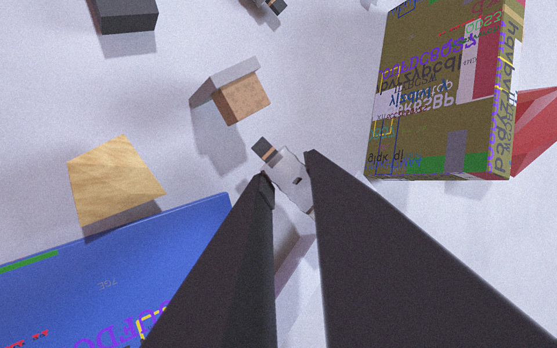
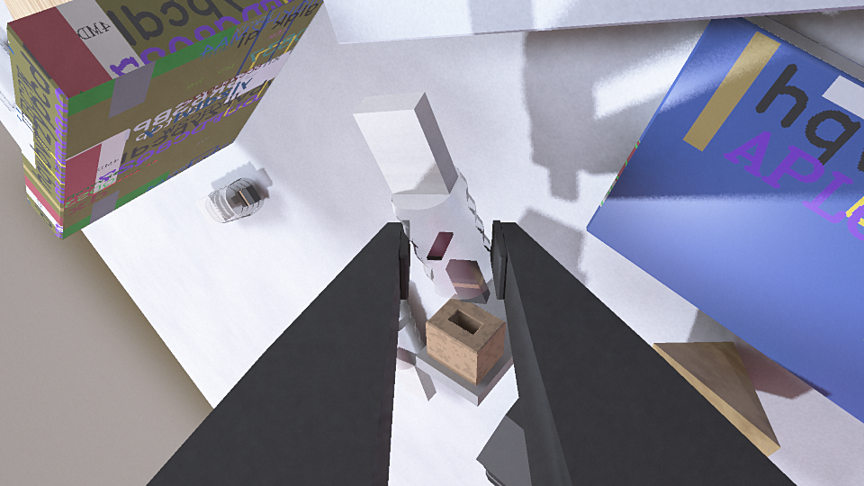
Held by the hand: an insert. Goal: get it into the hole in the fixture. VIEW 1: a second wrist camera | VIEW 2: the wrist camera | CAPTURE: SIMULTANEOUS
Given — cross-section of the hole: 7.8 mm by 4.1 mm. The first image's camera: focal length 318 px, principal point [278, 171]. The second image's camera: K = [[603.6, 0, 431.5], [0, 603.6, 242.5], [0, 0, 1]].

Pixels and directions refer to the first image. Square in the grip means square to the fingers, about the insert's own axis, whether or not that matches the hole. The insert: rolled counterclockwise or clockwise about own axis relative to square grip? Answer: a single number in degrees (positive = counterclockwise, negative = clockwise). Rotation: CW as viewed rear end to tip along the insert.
-22
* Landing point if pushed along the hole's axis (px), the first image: [243, 118]
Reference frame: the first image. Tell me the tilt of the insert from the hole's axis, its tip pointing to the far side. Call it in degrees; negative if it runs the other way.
5
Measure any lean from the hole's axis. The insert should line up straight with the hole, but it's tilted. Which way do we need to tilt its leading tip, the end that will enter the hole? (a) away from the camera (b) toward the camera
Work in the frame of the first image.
b
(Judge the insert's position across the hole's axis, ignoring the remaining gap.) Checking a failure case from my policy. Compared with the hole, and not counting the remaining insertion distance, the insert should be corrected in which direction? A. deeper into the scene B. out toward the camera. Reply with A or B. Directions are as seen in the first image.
A
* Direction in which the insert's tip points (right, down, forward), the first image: [-0.71, -0.70, -0.13]
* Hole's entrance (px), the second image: [465, 321]
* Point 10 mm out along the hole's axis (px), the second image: [466, 295]
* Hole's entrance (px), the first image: [249, 115]
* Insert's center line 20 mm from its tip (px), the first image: [290, 175]
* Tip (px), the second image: [475, 298]
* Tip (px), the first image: [256, 142]
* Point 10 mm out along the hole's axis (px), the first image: [260, 137]
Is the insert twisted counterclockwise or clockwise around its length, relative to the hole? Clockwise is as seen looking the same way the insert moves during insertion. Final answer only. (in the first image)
Counterclockwise
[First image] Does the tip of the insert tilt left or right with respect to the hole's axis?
Left
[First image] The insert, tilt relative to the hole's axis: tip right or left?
Left
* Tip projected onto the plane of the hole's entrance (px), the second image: [474, 326]
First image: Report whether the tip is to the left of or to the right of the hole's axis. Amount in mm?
3 mm left
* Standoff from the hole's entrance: 11 mm
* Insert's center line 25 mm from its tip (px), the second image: [443, 226]
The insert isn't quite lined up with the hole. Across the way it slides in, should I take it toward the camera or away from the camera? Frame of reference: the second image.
away
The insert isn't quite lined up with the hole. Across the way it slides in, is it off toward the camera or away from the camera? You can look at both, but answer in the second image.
toward
